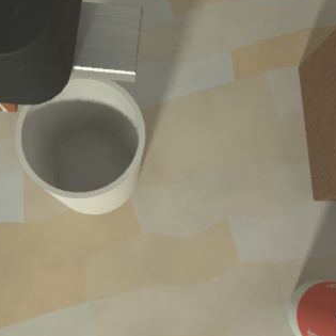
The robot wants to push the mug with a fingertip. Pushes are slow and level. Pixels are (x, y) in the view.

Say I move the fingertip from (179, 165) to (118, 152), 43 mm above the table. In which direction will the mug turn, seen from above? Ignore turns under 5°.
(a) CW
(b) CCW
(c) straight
c
